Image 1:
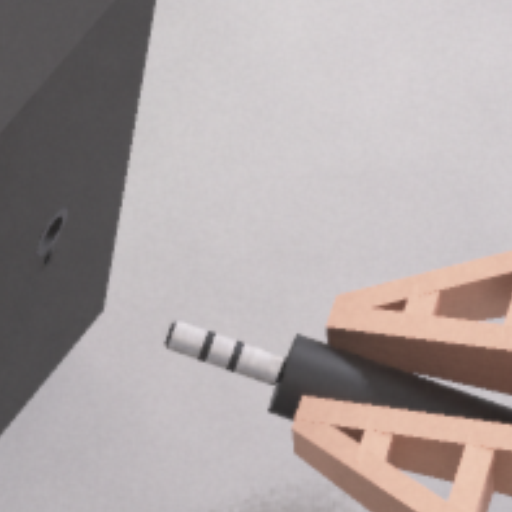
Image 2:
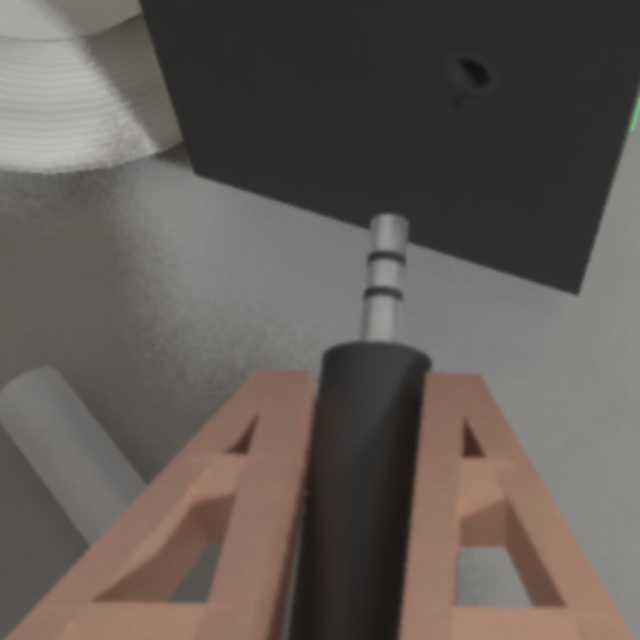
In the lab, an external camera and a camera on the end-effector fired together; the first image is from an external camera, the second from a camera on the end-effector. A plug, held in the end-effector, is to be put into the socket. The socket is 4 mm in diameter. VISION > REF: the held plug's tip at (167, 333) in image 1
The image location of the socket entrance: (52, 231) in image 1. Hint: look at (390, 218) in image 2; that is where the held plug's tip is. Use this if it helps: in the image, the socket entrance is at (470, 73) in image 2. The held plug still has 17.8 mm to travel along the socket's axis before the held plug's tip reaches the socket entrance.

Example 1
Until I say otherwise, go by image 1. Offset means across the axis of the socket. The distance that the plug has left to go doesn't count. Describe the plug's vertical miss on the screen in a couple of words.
Too far down

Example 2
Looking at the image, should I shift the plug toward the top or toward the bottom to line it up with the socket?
Shift it toward the top of the image.

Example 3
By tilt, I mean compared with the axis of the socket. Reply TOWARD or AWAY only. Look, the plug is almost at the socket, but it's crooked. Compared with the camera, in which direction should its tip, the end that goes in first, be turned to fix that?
AWAY

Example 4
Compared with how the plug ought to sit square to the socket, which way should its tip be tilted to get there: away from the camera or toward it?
Away from the camera

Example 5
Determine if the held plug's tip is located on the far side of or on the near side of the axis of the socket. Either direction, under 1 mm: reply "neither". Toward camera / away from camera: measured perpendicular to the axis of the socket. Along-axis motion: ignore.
far side

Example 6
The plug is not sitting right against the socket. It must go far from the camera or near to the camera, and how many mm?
Near to the camera, by 1.3 mm.
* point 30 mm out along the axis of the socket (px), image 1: (268, 363)
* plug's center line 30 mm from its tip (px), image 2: (359, 558)
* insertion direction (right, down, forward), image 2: [0.29, -0.76, 0.58]
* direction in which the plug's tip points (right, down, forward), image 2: [0.01, -0.86, 0.52]
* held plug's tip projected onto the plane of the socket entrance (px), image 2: (453, 85)
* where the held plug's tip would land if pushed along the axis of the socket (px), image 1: (41, 255)
